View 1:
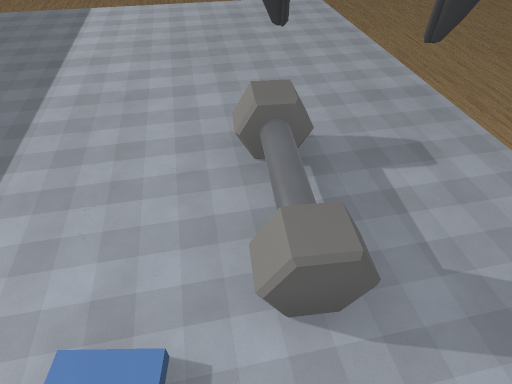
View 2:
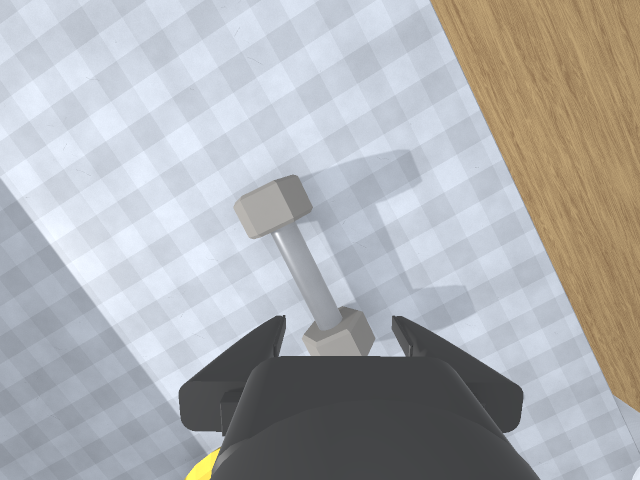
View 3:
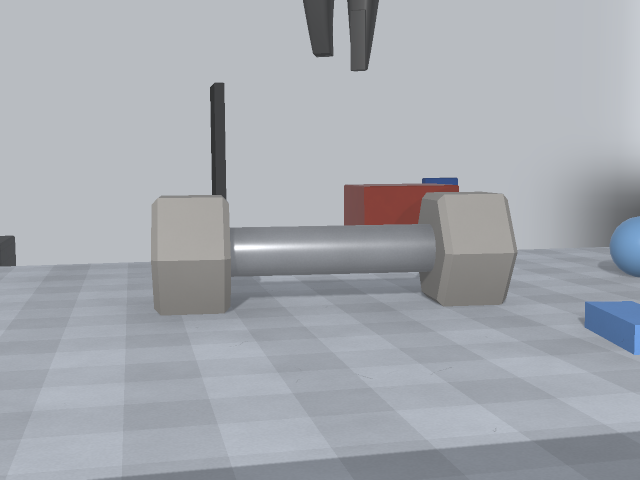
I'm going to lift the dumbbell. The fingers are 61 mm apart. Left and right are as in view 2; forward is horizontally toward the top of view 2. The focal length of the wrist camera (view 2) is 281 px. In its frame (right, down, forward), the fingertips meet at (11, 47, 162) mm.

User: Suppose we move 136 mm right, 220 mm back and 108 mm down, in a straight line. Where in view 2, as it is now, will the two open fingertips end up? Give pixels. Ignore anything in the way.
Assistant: (428, 467) and (485, 468)

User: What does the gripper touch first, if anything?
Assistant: Nothing

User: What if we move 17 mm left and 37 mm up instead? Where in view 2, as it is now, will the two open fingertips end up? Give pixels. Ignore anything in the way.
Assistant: (237, 358) and (373, 358)

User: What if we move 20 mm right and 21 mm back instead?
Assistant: (320, 355) and (423, 356)

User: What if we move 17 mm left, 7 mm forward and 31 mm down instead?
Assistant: (267, 291) and (356, 292)

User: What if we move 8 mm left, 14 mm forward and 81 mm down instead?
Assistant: (288, 263) and (360, 263)

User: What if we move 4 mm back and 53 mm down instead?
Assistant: (294, 294) and (374, 295)

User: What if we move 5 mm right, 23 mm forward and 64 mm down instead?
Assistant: (302, 258) and (379, 258)

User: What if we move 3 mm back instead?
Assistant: (286, 327) and (391, 327)

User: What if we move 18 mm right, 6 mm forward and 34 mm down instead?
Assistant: (317, 292) and (405, 292)
